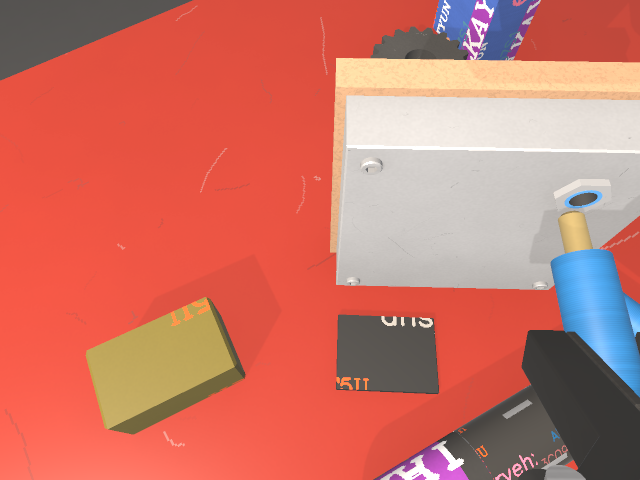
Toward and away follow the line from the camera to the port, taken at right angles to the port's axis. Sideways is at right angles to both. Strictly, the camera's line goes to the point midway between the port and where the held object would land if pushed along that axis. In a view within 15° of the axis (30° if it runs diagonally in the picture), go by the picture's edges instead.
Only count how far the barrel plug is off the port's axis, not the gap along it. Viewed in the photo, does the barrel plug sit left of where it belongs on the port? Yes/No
Yes
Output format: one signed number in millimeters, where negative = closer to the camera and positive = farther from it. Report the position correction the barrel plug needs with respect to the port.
-1.7
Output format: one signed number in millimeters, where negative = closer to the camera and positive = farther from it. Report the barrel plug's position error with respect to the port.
1.7
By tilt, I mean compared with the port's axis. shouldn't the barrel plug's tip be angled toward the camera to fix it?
no
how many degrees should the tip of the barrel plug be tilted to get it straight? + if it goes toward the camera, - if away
-4°
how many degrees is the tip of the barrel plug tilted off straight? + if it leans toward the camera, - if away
+4°
